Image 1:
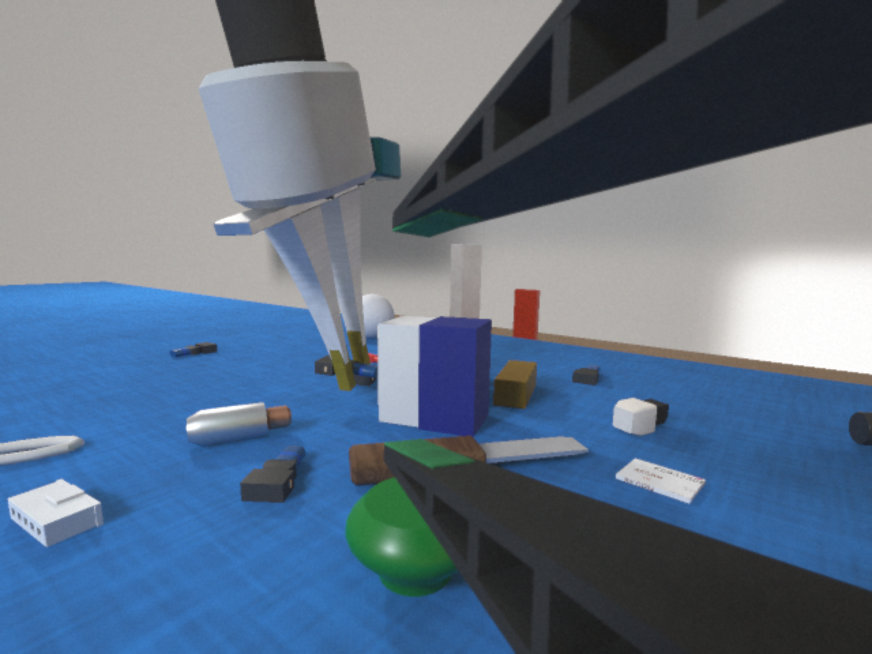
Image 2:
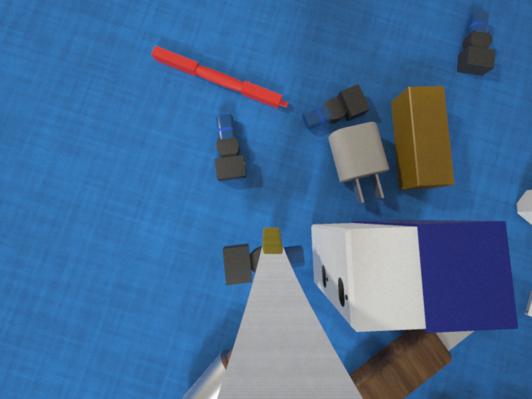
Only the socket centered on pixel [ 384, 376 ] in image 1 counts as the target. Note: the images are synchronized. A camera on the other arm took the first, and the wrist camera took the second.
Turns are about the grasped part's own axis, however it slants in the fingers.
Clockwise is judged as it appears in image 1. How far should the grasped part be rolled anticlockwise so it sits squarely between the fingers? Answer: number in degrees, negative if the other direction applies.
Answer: 17
